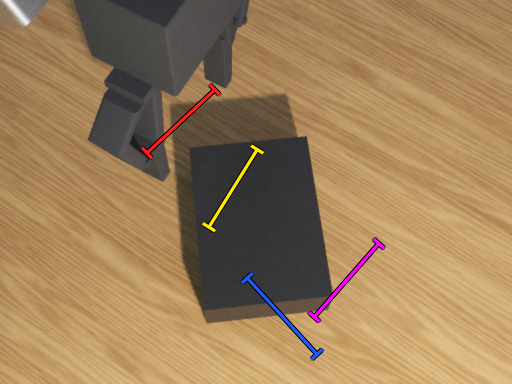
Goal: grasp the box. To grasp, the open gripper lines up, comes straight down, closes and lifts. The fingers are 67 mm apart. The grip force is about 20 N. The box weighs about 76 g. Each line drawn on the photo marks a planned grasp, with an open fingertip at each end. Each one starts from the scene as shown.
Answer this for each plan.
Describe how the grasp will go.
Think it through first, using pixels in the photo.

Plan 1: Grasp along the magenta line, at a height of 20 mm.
Open fingertips: (314, 316) and (378, 243)
Way in: clear.
The fingers overlap it by 13 mm from their tips.
They meet a corner or a slope.
That's too steep for friction to hold.
Answer: It slips out as the fingers close.

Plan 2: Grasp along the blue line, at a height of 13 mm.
Open fingertips: (247, 278) and (316, 354)
Way in: a finger hits the box at (230, 267).
Answer: A finger hits the box on the way in.
